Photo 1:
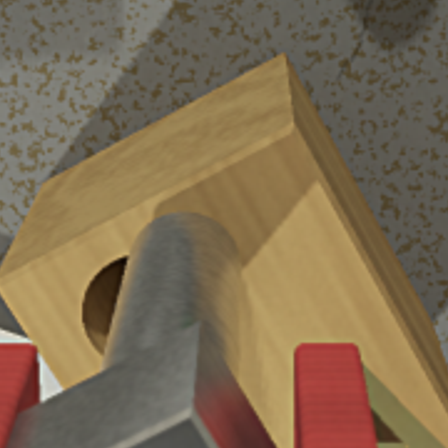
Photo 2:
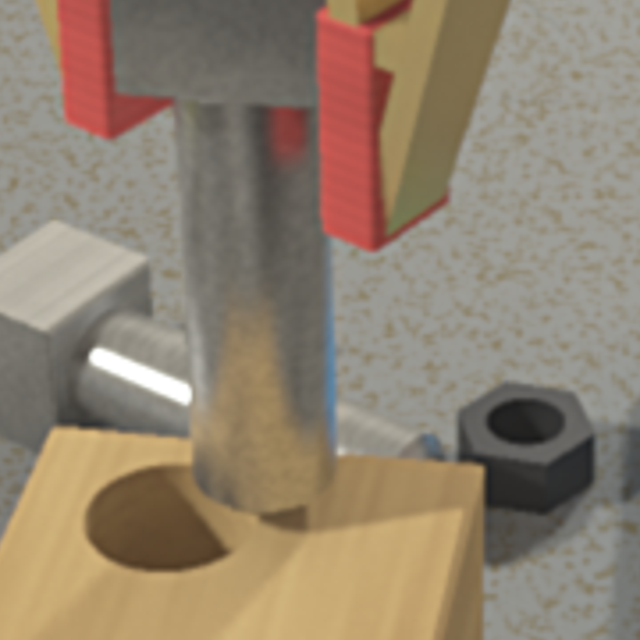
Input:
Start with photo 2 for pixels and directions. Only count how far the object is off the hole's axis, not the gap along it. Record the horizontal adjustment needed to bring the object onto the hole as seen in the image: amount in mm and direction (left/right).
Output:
10 mm left
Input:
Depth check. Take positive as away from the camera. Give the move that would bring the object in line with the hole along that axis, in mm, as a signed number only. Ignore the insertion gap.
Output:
-3
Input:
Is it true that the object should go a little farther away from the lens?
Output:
No
